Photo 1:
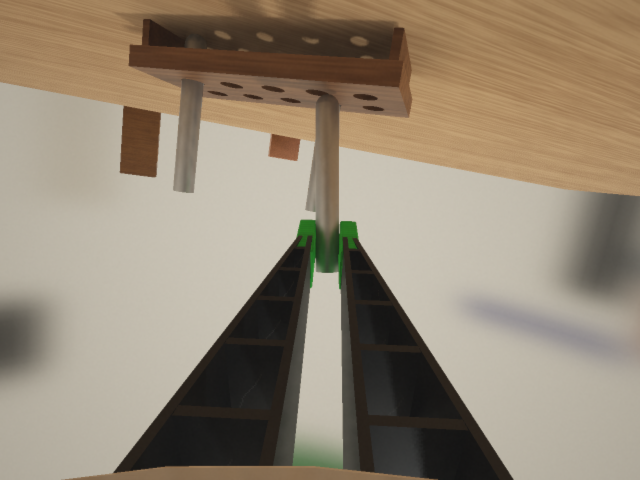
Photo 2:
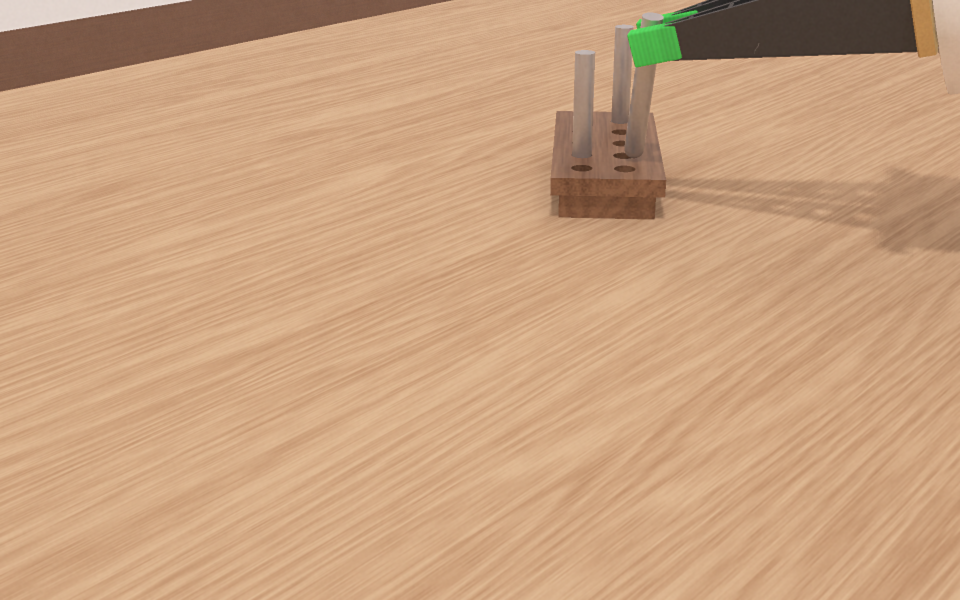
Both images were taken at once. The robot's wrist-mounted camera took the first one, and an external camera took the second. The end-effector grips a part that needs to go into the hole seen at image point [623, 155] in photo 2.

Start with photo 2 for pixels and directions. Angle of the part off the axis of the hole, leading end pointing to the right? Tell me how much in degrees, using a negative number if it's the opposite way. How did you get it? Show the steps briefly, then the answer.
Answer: Leading end at [633, 156]
50 mm back along its center line: [648, 44]
If it were straight, that would be at [639, 37]
The difference has a component of 9.7 px to the right
At about 2.53 px/mm, that's 9.7 / 2.53 = 3.8 mm
Its tail end leans asin(3.8 / 50) = 4° that way, so its leading end points to the left
Final answer: -4
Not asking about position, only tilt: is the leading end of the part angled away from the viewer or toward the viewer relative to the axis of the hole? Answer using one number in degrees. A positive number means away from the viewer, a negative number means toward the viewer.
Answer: +10
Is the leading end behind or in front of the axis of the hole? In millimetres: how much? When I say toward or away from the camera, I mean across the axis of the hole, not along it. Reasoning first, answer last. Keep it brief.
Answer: Photo 2: leading end at [633, 156], hole at [623, 155]
Photo 1: leading end at [327, 94], hole at [317, 93]
Let g be the gap along the axis, d the offset away from photo 2's camera, and s the offset to the right in photo 2
s ≈ 4.1 mm
In photo 2 it looks -0.3 mm out along the axis: 0.95 g + 0.3 d = -0.3
In photo 1 it looks 3.5 mm across the axis (right is positive): -0.96 d - 0.29 s = 3.5
Solving: g = 1.2 mm, d = -4.9 mm
Final answer: in front, 4.9 mm
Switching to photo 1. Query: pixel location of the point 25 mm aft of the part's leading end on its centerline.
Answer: [327, 167]
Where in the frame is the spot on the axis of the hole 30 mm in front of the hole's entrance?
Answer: [305, 176]
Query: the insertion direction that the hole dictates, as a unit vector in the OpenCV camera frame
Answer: [0.15, -0.97, -0.17]
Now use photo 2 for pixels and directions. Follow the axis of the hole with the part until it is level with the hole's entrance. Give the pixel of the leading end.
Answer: [632, 159]
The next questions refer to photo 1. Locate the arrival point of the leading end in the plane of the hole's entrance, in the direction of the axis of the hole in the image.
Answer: [327, 91]
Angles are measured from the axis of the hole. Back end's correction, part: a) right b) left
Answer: b
